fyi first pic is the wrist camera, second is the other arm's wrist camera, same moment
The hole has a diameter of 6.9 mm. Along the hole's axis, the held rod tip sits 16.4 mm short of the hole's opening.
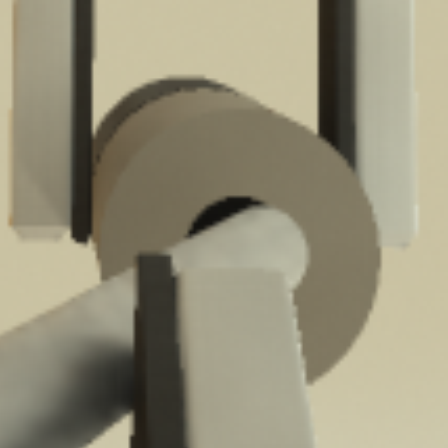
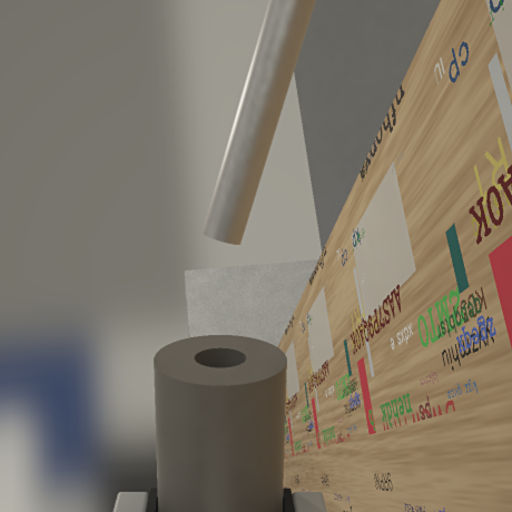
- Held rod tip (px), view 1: [263, 252]
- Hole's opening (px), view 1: [239, 253]
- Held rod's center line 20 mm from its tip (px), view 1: [183, 303]
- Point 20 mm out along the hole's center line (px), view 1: [272, 296]
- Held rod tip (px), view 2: [221, 238]
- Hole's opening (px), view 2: [220, 357]
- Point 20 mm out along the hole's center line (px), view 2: [220, 206]
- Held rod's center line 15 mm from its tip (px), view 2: [257, 116]
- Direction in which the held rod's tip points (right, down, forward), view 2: [-0.28, 0.93, 0.23]
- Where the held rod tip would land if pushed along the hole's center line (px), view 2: [221, 363]
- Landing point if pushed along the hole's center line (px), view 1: [237, 222]

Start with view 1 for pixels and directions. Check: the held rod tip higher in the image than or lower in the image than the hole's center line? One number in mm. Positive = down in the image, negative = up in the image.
-2

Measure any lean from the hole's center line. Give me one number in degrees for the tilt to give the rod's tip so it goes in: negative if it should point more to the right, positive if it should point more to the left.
+16°

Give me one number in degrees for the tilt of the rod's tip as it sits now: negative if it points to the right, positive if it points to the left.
-16°

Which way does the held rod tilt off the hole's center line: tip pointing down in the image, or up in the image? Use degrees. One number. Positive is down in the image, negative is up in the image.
0

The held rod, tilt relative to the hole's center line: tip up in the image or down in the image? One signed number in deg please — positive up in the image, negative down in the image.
0
